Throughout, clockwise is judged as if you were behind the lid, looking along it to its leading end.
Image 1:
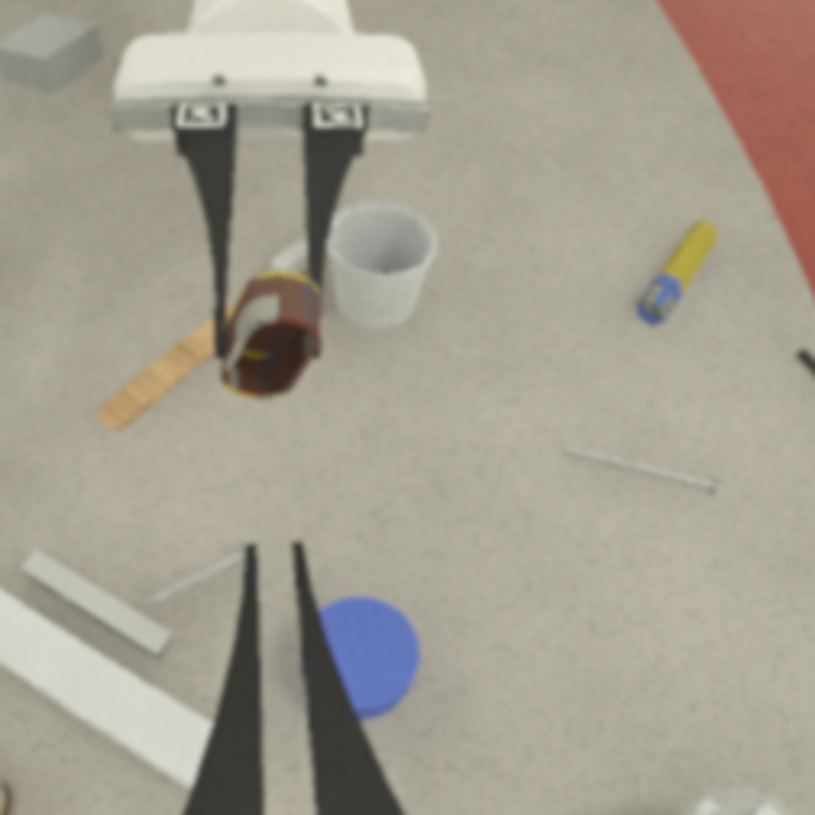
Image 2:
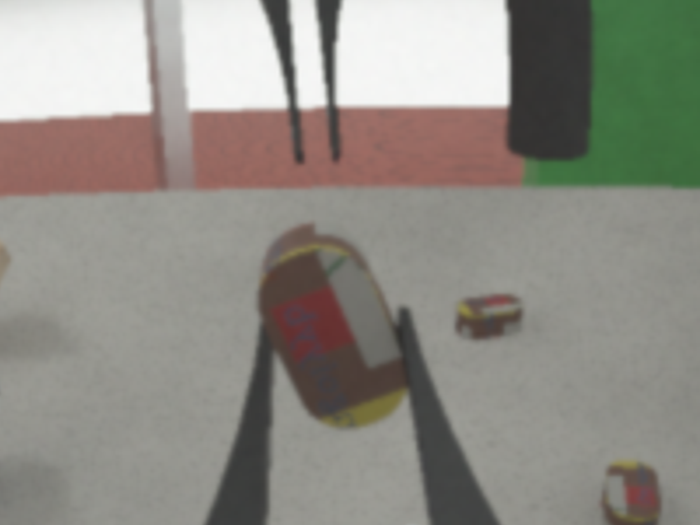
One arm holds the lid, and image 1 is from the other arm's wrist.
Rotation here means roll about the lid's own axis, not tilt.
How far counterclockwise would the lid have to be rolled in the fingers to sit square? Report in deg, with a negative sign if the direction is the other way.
-19
